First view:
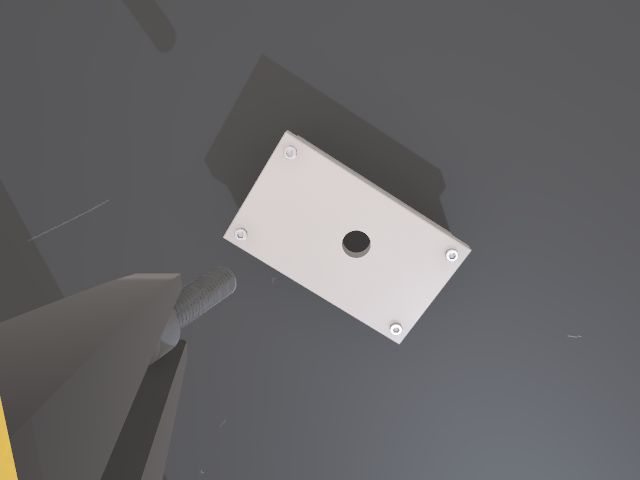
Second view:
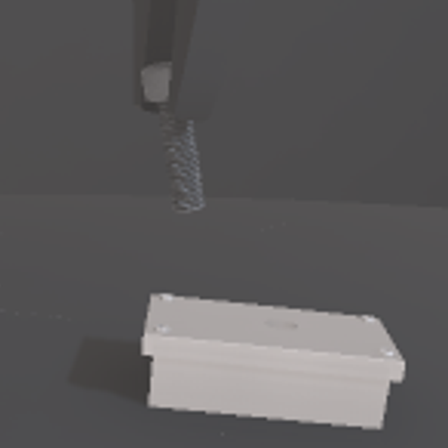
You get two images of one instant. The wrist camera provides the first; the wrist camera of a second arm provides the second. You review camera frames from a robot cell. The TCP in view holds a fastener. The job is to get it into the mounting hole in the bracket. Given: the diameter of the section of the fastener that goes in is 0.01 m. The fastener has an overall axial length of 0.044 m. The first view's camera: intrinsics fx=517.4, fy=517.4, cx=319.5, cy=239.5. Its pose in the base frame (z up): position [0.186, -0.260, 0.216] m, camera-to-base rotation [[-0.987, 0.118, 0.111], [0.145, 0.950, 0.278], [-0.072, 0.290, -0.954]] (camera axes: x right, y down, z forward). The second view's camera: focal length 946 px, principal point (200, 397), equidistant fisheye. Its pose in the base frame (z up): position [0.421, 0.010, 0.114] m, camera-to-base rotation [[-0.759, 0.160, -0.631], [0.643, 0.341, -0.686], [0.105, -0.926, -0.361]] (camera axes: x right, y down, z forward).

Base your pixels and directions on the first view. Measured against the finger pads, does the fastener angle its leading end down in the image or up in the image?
Down
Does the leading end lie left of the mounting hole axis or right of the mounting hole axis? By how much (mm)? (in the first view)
Left, 39.5 mm
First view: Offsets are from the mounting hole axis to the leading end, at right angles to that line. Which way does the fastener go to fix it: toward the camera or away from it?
Toward the camera, 14.0 mm.
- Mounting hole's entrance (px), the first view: (356, 244)
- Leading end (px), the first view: (223, 280)
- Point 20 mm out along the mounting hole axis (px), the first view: (356, 261)
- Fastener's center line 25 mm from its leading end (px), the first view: (177, 310)
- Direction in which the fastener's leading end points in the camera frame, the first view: [0.34, -0.25, 0.91]
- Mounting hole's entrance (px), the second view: (281, 324)
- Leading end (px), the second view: (189, 207)
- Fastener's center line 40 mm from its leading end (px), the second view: (169, 78)
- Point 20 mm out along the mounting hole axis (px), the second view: (289, 267)
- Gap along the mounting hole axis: 40.5 mm
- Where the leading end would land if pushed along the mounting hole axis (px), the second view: (176, 333)
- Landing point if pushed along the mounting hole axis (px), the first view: (249, 243)
